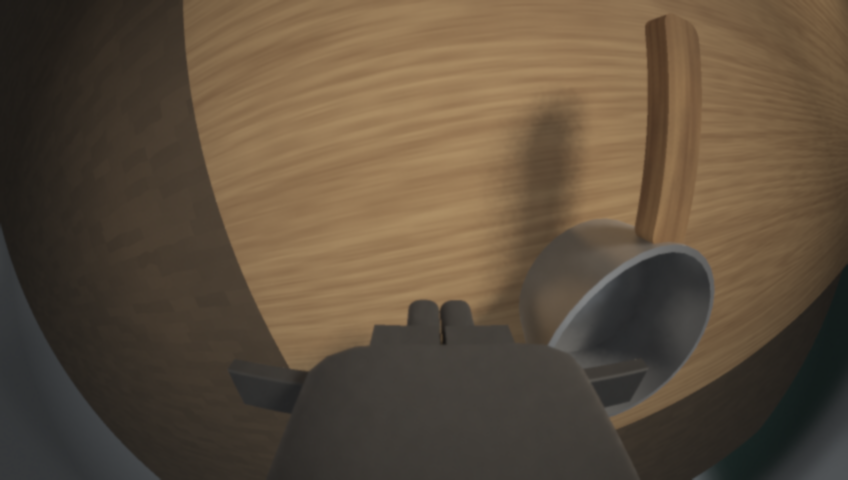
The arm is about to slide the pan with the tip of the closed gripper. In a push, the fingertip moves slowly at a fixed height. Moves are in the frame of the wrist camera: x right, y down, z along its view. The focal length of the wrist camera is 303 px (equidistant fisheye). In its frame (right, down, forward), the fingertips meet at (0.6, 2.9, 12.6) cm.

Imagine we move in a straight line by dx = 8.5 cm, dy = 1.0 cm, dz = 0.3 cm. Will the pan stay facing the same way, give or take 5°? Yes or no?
Yes

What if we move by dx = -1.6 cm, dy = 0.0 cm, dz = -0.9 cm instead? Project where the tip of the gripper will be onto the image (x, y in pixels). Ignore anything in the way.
(400, 313)

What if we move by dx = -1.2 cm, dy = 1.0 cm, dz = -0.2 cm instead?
(410, 331)

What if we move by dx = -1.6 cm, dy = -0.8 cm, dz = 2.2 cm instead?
(404, 282)
